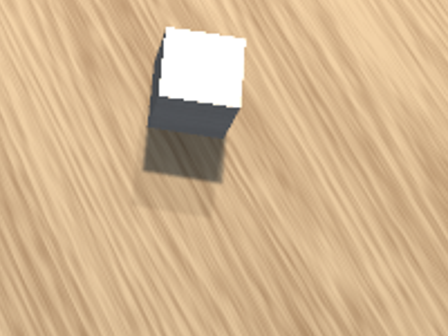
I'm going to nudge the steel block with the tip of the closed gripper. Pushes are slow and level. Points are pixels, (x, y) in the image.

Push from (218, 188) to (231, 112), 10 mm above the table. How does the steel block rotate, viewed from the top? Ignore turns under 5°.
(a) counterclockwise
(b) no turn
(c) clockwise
a
